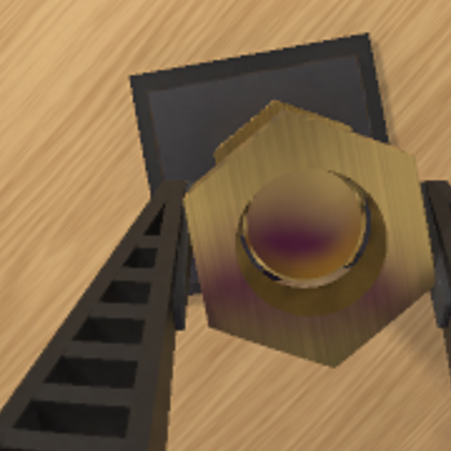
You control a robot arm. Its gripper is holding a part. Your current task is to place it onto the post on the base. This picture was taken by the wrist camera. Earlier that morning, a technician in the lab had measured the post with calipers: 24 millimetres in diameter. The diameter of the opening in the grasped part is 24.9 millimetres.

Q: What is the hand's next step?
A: It's lined up and straight, so slide it straight on.
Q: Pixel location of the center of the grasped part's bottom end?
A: (305, 223)
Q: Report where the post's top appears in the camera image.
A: (304, 223)
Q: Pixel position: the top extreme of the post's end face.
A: (304, 166)
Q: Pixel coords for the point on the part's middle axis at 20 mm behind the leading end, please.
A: (311, 243)
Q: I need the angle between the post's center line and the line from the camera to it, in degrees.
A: 10°
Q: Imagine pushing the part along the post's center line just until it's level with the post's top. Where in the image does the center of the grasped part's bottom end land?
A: (305, 223)
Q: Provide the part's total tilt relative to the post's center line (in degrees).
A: 0°
